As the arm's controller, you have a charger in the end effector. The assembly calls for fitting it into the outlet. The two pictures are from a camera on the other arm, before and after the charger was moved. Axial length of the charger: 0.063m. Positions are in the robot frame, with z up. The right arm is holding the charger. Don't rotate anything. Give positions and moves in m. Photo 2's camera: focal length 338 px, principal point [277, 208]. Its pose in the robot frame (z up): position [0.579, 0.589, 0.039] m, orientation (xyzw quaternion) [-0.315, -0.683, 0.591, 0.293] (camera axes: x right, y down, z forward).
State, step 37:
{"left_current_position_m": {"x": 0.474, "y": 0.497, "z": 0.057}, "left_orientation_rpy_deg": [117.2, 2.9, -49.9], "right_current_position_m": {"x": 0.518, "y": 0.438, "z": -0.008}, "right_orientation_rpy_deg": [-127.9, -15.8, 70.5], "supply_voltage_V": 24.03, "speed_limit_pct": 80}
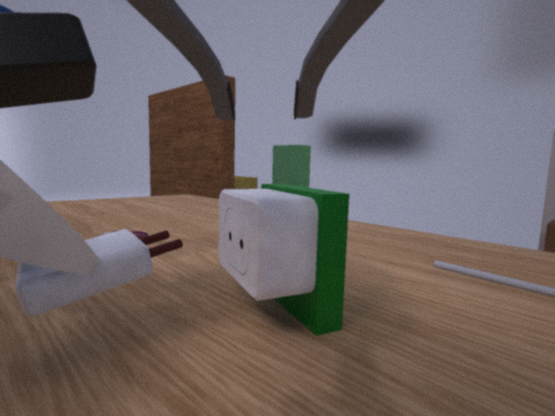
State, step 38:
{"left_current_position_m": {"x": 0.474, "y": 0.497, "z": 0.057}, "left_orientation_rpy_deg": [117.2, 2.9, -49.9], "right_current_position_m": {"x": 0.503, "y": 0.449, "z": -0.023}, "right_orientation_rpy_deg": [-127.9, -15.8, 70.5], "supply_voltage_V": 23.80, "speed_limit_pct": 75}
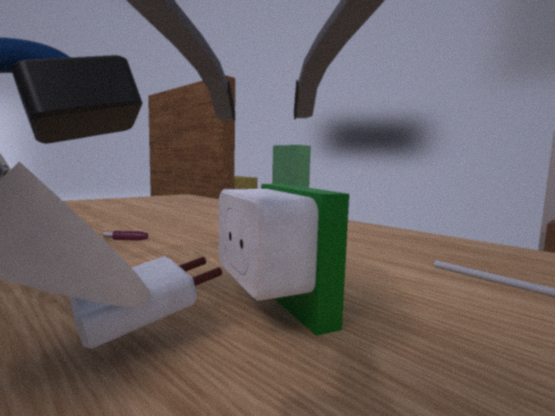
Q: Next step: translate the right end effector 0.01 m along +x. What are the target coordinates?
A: {"x": 0.513, "y": 0.449, "z": -0.023}
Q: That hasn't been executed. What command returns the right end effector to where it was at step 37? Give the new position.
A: {"x": 0.518, "y": 0.438, "z": -0.008}
